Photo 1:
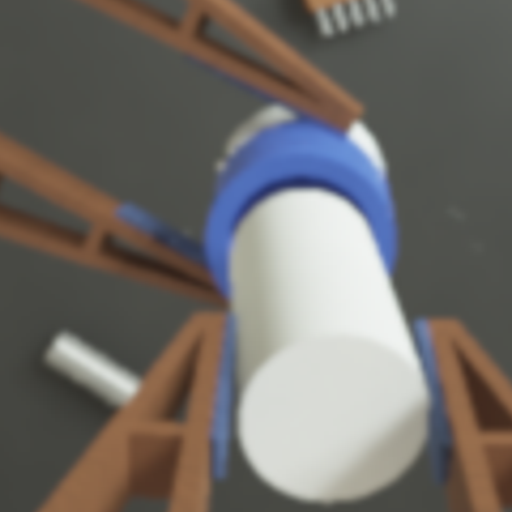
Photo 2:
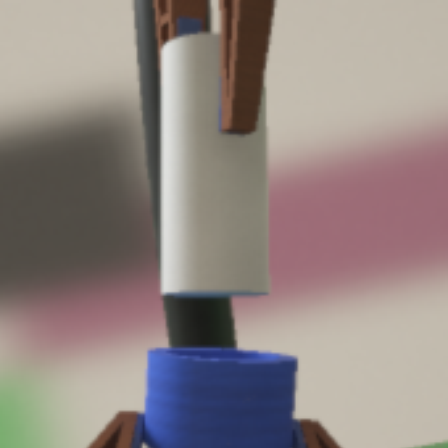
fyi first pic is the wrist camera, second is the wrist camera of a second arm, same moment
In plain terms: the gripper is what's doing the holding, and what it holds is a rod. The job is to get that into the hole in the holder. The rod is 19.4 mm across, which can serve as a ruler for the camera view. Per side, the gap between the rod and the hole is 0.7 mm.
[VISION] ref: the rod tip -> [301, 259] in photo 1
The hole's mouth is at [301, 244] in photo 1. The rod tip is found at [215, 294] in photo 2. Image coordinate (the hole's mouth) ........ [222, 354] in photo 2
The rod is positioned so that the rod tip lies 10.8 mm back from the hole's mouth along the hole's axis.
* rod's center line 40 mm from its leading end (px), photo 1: [330, 393]
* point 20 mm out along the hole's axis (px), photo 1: [301, 299]
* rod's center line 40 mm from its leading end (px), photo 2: [213, 81]
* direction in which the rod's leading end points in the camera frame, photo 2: [0.00, 1.00, -0.03]
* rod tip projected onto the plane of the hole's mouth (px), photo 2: [212, 354]
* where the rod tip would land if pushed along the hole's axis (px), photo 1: [301, 231]
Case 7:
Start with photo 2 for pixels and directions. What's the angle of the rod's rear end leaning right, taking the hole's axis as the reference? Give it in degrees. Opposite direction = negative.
-3
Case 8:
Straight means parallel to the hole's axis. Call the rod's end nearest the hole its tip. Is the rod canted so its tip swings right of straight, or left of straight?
Right
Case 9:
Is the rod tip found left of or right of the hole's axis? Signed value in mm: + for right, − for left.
-2
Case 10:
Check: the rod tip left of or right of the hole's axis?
left
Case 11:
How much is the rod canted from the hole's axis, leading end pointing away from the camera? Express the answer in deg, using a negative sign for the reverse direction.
-3
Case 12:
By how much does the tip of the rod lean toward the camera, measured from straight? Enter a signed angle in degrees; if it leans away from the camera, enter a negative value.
3°
